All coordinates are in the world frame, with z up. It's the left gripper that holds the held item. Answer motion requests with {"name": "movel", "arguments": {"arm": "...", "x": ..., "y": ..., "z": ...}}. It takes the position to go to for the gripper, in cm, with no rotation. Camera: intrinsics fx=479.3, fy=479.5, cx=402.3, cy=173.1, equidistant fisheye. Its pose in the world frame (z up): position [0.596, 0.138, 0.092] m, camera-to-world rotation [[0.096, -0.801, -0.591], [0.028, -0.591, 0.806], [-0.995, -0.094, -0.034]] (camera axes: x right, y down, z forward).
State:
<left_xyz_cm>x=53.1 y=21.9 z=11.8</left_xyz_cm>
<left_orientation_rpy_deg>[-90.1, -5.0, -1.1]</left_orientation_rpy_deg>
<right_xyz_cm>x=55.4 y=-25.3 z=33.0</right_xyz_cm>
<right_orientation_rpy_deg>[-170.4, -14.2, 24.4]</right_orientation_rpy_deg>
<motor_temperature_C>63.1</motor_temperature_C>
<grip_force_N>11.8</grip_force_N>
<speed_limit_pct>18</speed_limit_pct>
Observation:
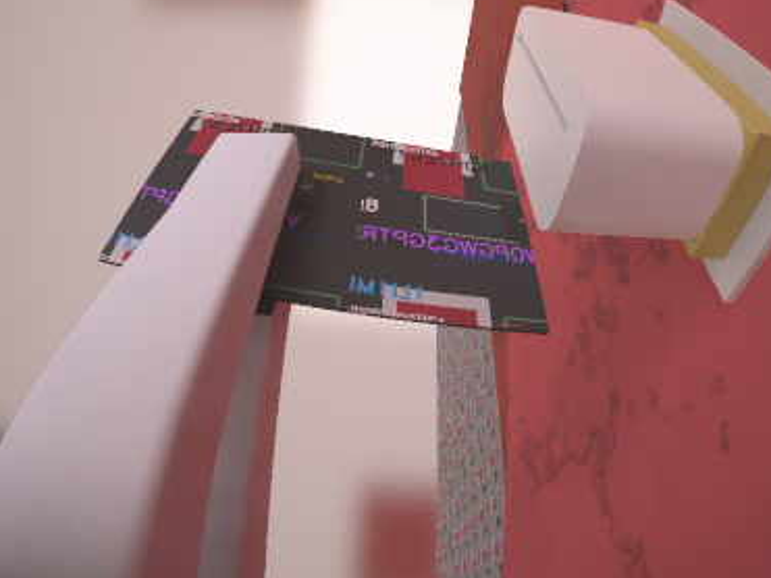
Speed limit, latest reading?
18%
